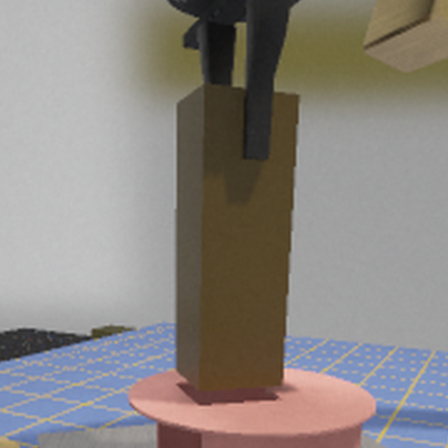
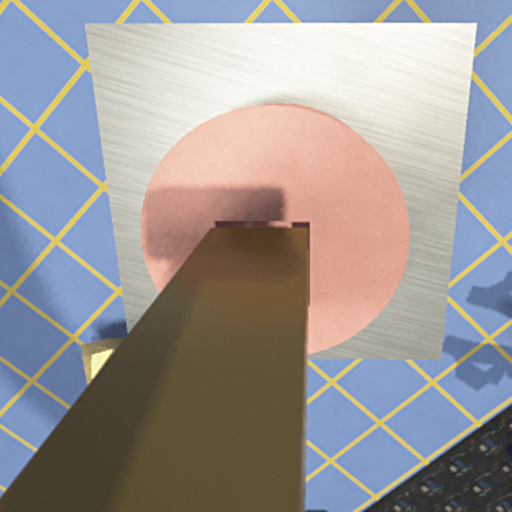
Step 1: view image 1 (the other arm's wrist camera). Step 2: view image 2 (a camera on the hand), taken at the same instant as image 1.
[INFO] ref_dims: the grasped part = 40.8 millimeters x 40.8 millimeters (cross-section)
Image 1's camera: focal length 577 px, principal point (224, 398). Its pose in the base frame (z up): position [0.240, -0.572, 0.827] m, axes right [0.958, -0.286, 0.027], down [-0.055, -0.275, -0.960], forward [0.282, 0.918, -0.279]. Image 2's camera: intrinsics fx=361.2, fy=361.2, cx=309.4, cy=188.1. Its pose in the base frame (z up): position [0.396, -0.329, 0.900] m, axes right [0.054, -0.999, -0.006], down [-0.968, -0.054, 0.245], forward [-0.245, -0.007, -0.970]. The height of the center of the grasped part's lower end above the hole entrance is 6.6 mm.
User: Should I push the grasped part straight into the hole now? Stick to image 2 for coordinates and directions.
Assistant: Yes. It's lined up and straight, so push it straight in.
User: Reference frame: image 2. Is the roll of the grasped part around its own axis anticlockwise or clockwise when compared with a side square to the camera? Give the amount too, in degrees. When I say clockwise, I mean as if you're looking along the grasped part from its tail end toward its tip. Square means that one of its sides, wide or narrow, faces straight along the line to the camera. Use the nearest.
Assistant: 17° anticlockwise
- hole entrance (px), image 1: (226, 390)
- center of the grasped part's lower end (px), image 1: (226, 377)
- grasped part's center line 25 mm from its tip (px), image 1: (228, 326)
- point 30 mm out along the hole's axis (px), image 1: (228, 330)
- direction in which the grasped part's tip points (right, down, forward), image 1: [-0.03, 0.96, 0.28]
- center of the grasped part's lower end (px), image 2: (261, 272)
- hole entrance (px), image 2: (263, 265)
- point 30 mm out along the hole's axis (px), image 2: (253, 301)
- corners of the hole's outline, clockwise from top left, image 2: (214, 221), (310, 221), (309, 306), (220, 306)
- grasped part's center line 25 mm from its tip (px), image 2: (252, 304)
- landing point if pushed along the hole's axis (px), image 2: (263, 265)
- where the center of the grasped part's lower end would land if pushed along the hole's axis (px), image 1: (226, 390)
